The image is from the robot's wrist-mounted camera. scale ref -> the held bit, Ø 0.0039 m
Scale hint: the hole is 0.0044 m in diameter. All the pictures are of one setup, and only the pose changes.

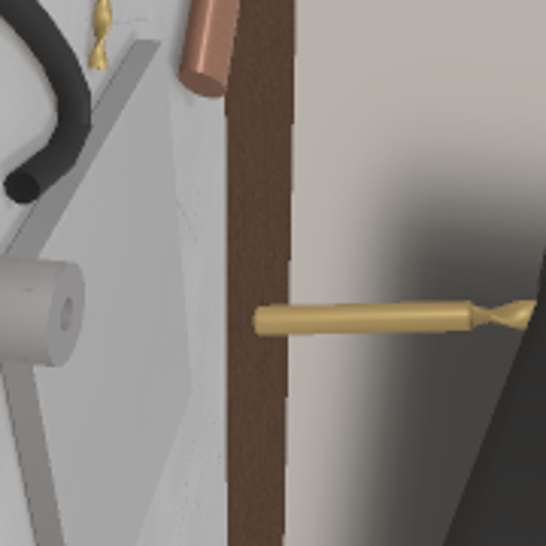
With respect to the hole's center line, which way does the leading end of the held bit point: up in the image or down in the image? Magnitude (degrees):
Down, 7°
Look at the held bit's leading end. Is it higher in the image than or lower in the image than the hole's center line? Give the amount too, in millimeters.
Higher, 1.7 mm
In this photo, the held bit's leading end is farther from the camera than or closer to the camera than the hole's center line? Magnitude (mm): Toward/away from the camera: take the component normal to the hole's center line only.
Closer, 1.8 mm

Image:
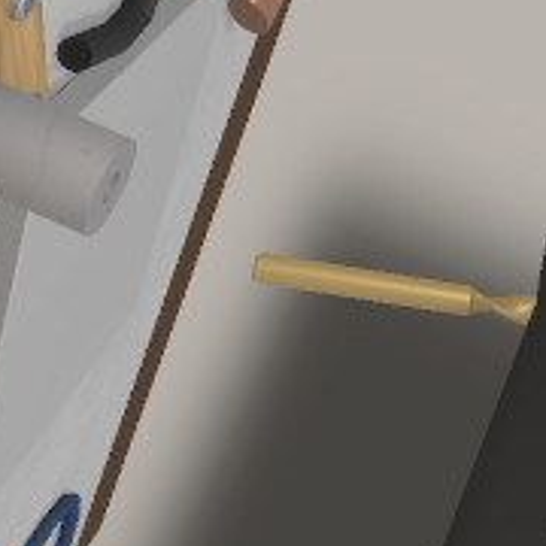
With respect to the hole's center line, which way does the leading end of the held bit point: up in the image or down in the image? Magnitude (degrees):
Down, 14°
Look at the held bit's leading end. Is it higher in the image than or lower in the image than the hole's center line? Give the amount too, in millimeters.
Lower, 1.9 mm
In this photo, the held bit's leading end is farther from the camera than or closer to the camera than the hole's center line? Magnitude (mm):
Closer, 3.1 mm

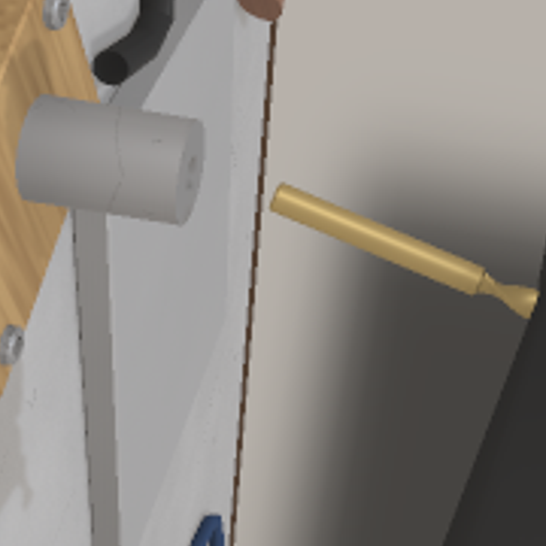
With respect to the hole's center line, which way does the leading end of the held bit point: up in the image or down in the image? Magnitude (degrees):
Up, 14°
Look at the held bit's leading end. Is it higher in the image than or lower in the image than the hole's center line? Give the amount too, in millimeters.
Lower, 1.2 mm
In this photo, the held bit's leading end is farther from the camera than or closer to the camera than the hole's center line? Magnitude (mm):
Closer, 4.1 mm

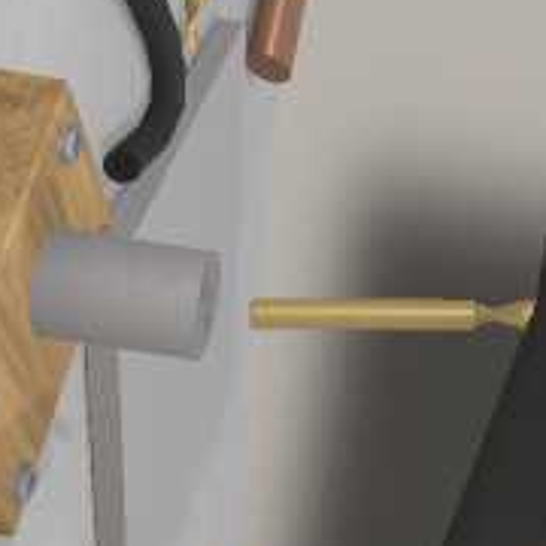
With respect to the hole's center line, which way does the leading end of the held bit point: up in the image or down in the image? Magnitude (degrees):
Down, 9°
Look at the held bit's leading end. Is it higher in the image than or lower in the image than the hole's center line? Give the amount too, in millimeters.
Lower, 0.1 mm
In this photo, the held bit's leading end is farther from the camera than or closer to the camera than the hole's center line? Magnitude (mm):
Closer, 1.6 mm

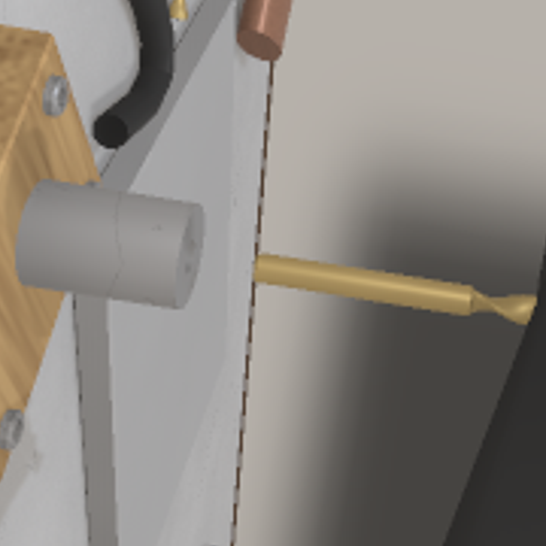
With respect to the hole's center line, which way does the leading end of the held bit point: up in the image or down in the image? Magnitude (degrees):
0°
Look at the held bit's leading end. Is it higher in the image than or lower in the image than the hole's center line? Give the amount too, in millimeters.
0.0 mm
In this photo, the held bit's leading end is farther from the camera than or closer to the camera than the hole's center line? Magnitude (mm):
0.0 mm

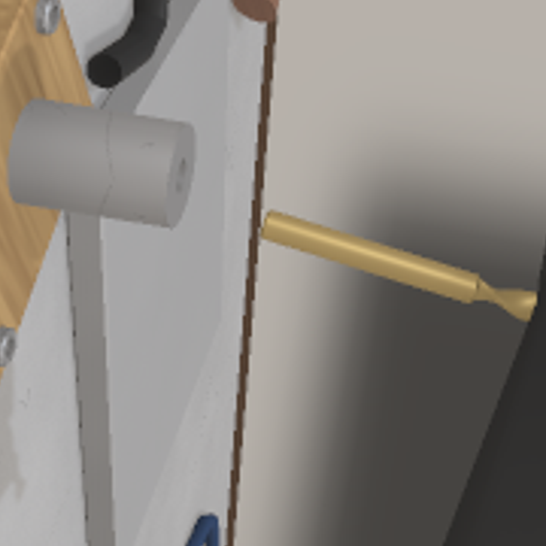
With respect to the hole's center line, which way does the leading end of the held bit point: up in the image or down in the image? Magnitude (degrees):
Up, 8°
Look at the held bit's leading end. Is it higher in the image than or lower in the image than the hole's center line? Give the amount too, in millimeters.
Lower, 4.3 mm
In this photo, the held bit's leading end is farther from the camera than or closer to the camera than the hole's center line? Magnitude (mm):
Closer, 4.2 mm

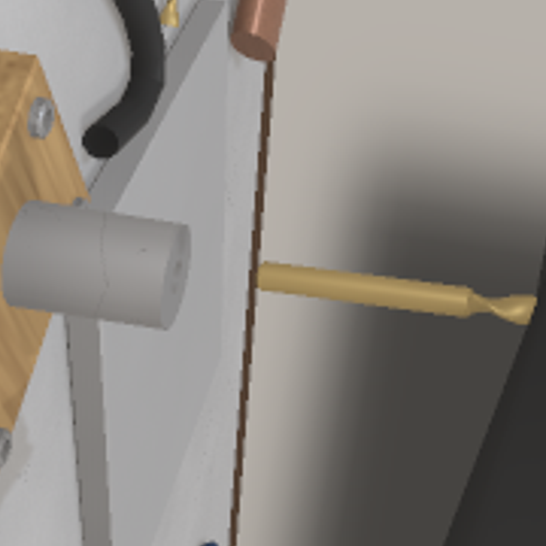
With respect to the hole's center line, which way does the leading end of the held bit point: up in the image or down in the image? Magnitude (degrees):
Down, 1°
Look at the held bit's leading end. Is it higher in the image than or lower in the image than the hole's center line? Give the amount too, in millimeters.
Higher, 1.9 mm
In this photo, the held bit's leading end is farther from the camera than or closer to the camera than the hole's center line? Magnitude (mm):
Farther, 3.6 mm

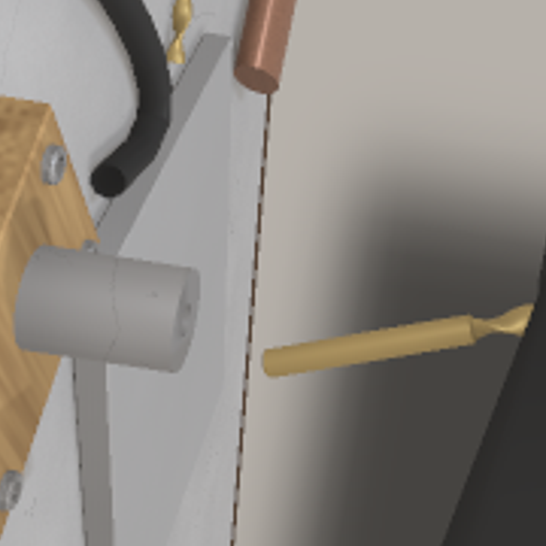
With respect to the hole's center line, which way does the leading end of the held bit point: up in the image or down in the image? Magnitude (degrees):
Down, 18°
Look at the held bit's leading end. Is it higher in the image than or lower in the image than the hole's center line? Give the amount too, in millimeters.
Lower, 4.0 mm
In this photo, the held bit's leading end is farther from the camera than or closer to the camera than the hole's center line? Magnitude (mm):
Farther, 2.7 mm
